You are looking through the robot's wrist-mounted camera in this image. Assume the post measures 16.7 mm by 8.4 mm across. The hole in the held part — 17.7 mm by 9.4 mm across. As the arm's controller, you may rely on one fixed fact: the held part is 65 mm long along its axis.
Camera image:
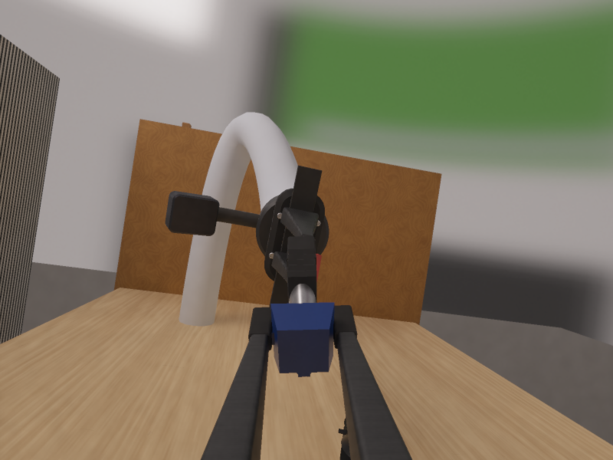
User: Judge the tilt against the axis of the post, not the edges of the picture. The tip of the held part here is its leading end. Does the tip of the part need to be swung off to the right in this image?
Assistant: No.

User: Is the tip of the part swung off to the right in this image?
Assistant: Yes.

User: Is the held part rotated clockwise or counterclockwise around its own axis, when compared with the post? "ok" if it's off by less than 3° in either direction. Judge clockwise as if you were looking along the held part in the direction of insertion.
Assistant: Counterclockwise

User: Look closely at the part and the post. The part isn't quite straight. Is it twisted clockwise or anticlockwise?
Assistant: anticlockwise

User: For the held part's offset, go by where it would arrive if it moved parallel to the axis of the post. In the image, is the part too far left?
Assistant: Yes

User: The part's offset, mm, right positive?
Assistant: -5.4 mm

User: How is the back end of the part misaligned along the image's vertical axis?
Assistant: Tilted down

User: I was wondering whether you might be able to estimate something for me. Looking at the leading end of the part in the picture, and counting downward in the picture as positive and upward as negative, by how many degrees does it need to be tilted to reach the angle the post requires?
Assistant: +26°

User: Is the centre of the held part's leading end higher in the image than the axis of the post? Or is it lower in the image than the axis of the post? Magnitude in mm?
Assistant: Higher, 7.6 mm

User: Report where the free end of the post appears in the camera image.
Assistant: [310, 270]

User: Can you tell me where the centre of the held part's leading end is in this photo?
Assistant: [301, 255]

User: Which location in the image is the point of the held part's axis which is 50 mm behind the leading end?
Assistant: [303, 321]

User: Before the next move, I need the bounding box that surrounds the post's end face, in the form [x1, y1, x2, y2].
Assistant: [299, 252, 321, 287]

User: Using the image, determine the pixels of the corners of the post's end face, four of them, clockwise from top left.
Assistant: [305, 252], [321, 255], [315, 287], [299, 285]

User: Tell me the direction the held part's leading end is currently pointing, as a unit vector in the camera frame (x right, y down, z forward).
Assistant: [-0.02, -0.42, 0.91]

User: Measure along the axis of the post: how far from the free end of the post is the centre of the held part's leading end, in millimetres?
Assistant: Hard to tell from nearly end-on: roughly 0 to 17 mm. A side view would help.

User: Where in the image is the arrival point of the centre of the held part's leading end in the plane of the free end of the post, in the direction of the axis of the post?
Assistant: [300, 254]

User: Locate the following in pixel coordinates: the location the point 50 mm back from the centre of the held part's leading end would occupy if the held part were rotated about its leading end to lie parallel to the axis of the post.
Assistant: [317, 262]
